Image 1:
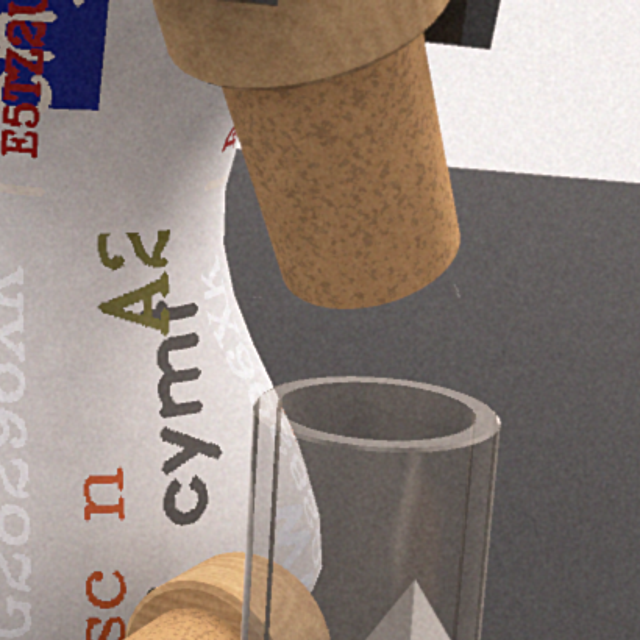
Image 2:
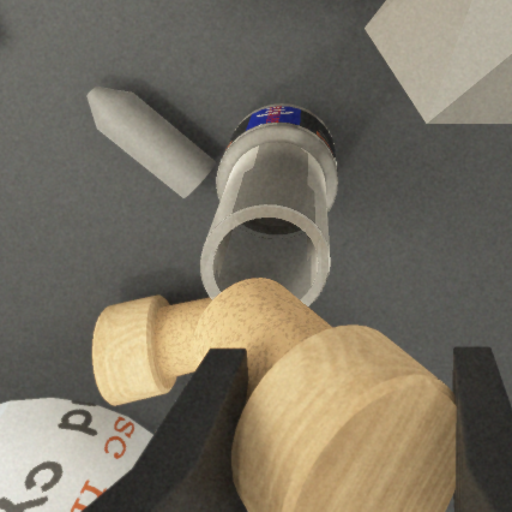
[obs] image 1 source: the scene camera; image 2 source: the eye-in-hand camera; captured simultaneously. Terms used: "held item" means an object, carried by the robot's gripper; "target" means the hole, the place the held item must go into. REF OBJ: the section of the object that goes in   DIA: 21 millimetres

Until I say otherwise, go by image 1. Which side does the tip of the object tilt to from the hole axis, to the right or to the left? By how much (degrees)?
15° right
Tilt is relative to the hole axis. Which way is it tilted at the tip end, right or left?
right
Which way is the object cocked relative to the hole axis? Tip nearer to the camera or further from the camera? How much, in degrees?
24° further
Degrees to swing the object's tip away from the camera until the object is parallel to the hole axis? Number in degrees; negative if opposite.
-24
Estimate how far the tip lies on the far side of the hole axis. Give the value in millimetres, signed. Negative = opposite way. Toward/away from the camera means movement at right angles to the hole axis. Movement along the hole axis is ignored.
+4.6
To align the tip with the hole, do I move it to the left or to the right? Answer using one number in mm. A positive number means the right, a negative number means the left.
+1.9
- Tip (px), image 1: (369, 252)
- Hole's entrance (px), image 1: (376, 409)
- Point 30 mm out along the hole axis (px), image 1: (395, 137)
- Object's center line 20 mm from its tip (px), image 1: (330, 97)
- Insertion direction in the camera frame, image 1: [-0.04, 0.95, 0.30]
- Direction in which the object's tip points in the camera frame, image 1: [0.25, 0.75, 0.62]
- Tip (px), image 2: (246, 329)
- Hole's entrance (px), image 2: (266, 265)
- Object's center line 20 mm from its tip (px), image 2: (294, 384)
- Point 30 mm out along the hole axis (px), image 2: (253, 351)
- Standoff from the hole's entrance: 16.6 mm
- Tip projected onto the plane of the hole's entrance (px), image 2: (254, 285)
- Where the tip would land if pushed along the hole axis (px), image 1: (359, 396)
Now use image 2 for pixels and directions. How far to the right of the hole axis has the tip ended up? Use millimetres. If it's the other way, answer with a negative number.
-1.9
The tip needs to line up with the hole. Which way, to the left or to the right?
Right
